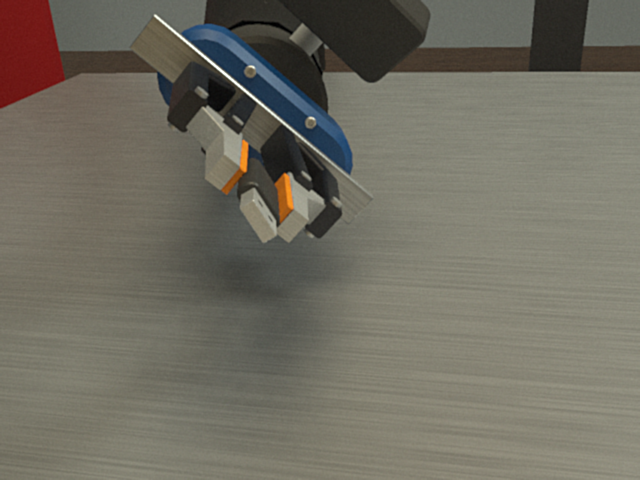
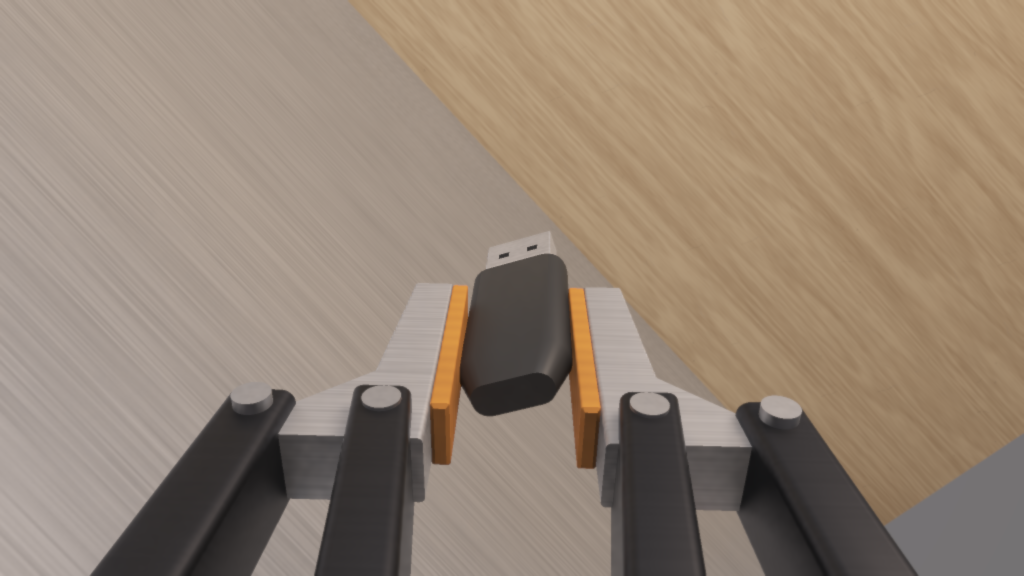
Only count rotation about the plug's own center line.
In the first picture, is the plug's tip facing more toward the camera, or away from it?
toward
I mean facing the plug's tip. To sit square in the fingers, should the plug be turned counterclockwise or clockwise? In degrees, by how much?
counterclockwise, 19°
